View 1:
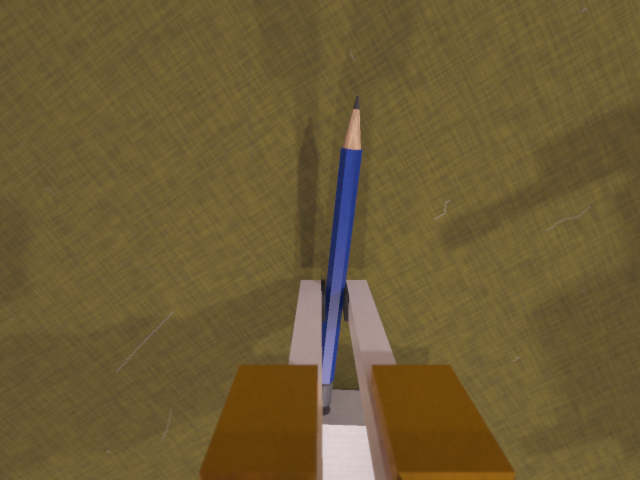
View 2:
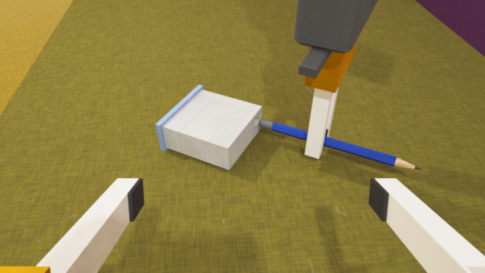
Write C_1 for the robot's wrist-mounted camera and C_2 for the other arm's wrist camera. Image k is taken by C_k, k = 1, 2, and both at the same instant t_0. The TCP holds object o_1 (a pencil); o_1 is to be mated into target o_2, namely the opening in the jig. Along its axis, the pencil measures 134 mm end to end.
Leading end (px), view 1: (322, 402)
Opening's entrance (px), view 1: (321, 409)
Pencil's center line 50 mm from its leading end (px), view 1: (333, 307)
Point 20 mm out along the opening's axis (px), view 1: (323, 372)
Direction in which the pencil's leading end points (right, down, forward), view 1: [-0.09, 0.94, 0.32]
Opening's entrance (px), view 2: (256, 121)
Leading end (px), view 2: (260, 122)
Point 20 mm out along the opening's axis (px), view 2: (277, 127)
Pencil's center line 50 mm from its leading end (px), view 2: (313, 138)
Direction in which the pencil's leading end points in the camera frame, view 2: [-0.86, -0.27, 0.44]
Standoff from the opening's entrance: 4 mm
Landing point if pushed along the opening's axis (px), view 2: (256, 121)
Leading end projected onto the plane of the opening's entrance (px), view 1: (321, 409)

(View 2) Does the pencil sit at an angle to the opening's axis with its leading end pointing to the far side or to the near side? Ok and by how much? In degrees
Far side, 5°

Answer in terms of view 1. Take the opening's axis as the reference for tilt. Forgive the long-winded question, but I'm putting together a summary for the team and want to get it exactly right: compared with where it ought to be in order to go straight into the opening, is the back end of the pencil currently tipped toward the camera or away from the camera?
Toward
